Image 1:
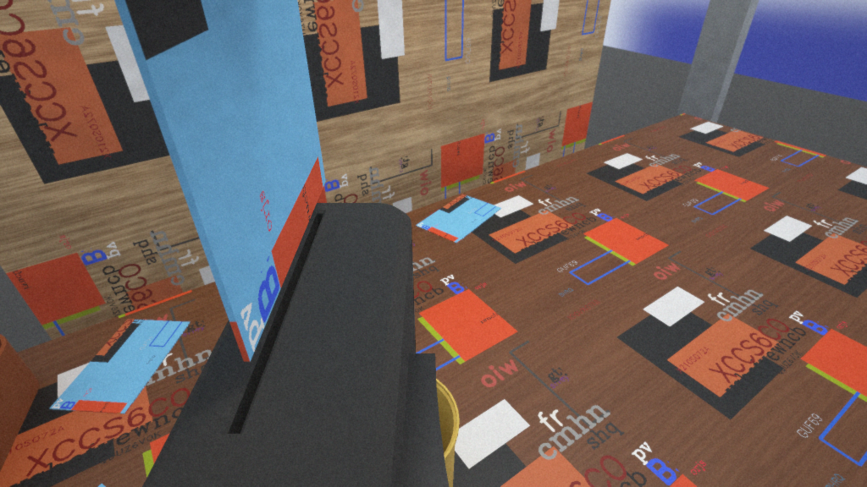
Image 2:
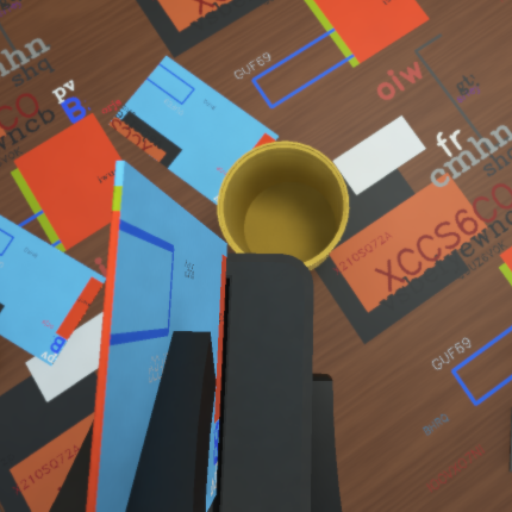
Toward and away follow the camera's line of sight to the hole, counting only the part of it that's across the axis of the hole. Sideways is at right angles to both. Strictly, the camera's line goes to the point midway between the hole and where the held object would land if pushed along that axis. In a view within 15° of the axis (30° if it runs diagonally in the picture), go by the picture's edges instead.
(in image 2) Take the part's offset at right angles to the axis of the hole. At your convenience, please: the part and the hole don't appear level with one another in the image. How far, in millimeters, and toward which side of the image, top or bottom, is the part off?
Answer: Toward the top, 8.0 mm

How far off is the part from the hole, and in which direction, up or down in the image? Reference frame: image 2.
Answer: 8.0 mm up

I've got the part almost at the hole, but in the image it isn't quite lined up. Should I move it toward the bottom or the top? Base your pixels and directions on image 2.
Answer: bottom
